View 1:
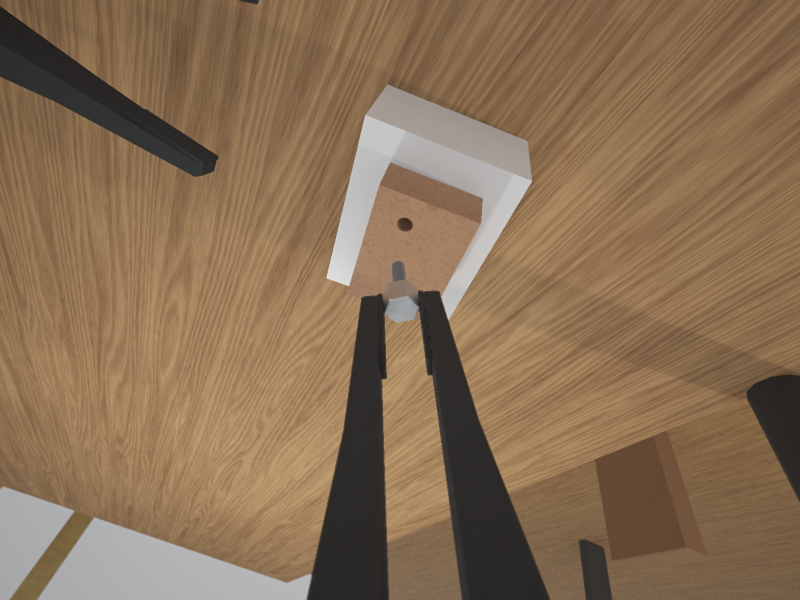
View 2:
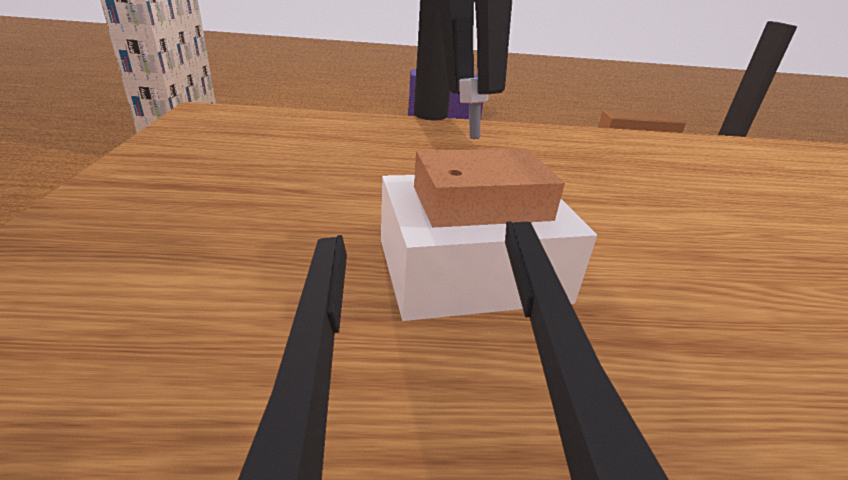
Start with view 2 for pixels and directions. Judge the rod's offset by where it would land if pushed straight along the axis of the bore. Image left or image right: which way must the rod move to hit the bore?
Image left

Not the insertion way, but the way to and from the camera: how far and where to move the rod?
6.3 mm closer to the camera

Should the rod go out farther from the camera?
No

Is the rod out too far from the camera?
Yes

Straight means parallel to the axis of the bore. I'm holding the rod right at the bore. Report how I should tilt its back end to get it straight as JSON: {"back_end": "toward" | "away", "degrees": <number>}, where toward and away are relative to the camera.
{"back_end": "toward", "degrees": 11}

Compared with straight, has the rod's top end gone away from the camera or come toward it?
Away

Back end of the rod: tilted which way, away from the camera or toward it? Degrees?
Away from the camera, 11°

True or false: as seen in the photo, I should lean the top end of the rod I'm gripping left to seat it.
False

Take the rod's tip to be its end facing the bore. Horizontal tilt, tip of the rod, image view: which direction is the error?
Right

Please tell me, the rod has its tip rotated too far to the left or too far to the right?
Too far to the right.
